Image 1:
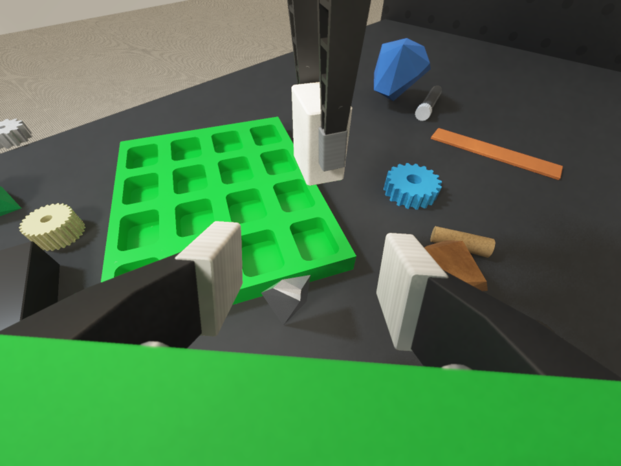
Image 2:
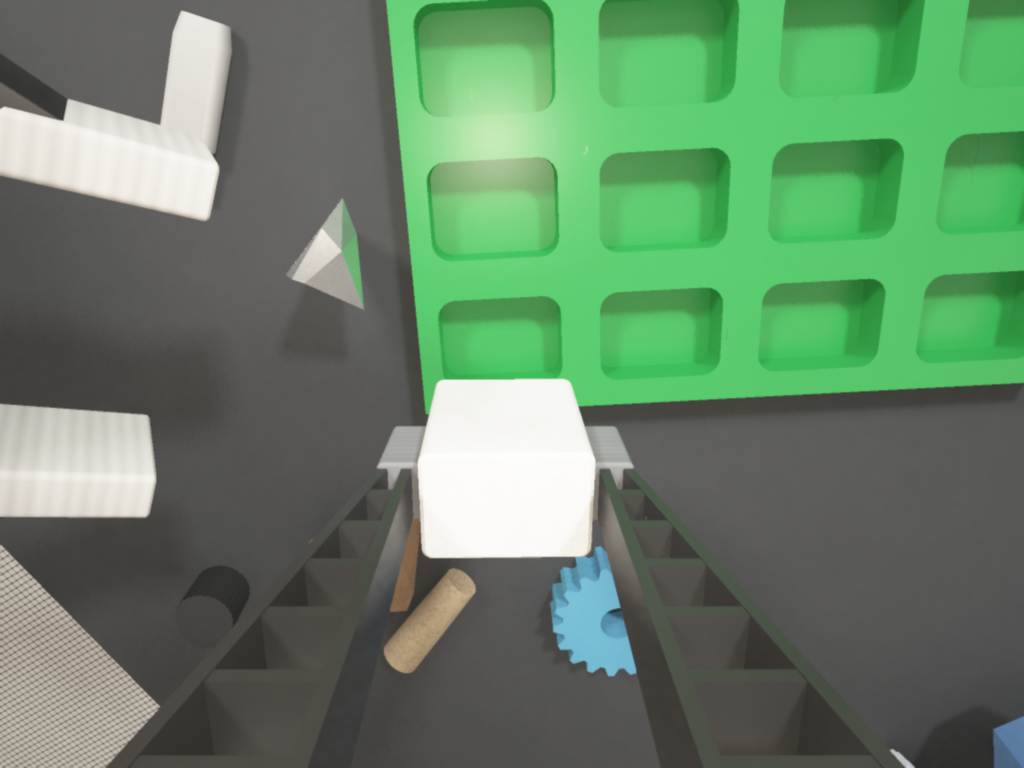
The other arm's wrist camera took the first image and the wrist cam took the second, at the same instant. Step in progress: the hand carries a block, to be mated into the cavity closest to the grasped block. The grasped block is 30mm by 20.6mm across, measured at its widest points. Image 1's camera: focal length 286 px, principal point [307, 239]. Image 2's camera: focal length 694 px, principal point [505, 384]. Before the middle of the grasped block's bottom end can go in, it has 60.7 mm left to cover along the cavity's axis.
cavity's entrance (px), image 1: [313, 237]
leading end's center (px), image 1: [317, 167]
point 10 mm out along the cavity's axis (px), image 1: [313, 228]
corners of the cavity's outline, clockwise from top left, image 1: [287, 224], [322, 215], [341, 252], [303, 262]
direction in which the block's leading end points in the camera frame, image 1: [-0.01, 0.64, 0.77]
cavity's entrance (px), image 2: [501, 343]
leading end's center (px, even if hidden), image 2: [503, 421]
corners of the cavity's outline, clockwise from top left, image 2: [436, 301], [560, 295], [562, 382], [444, 389]
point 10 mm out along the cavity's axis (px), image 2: [501, 352]
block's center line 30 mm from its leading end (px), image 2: [505, 484]
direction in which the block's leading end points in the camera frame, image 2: [-0.02, -0.33, 0.94]
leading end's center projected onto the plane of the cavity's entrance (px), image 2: [501, 346]
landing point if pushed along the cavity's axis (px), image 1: [315, 237]

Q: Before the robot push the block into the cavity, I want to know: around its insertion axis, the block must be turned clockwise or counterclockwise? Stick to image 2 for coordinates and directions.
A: Counterclockwise

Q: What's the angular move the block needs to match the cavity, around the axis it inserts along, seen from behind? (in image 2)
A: 3 degrees counterclockwise

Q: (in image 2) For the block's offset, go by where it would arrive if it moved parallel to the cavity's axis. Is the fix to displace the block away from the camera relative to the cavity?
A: No

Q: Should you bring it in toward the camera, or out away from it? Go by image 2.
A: In toward the camera
